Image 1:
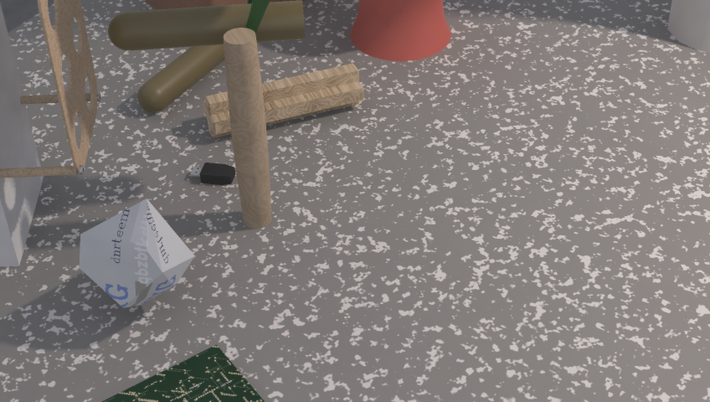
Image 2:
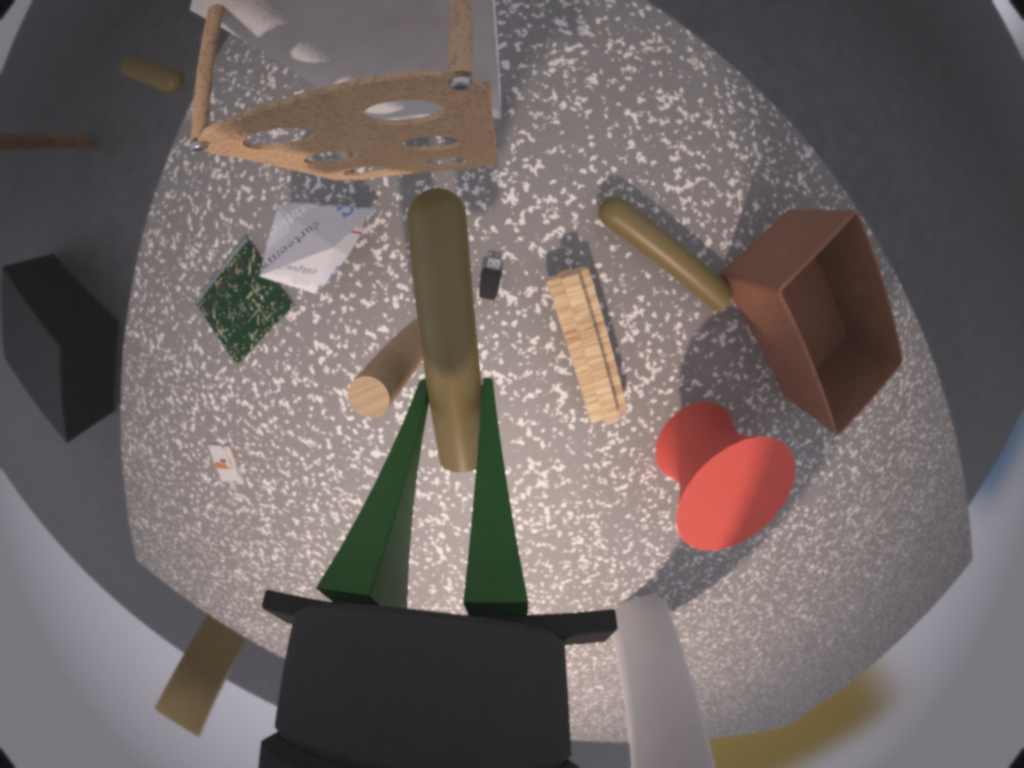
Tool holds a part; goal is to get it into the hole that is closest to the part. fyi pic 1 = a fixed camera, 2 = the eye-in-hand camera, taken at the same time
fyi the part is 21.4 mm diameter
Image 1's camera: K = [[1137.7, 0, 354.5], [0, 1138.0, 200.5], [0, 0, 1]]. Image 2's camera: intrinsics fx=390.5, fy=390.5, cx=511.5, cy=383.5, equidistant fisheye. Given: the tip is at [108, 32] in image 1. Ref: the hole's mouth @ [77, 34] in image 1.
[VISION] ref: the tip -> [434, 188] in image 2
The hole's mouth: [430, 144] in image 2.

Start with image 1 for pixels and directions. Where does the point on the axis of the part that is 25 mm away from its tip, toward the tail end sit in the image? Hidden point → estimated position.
[154, 29]

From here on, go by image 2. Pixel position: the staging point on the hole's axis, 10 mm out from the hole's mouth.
[430, 170]

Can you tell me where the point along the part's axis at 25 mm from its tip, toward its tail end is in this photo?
[440, 257]

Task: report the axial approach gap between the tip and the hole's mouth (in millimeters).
17.0

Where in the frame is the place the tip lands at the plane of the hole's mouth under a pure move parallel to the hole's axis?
[433, 143]

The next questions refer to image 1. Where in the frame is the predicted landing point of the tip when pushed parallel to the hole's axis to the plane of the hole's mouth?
[77, 33]

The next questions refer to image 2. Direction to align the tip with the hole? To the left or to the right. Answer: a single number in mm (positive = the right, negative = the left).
-1.1

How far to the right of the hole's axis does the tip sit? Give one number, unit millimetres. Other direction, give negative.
1.1

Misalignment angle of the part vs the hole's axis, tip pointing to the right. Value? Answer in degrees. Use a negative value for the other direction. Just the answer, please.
-3

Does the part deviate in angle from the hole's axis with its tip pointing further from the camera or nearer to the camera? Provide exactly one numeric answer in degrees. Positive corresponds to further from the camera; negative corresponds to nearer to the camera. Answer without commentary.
1
